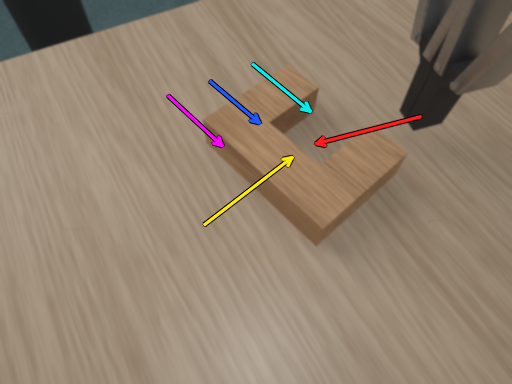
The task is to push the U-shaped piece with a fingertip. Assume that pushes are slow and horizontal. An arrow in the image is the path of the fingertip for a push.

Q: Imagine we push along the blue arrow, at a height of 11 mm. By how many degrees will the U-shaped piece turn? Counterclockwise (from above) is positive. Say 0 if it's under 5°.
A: 0
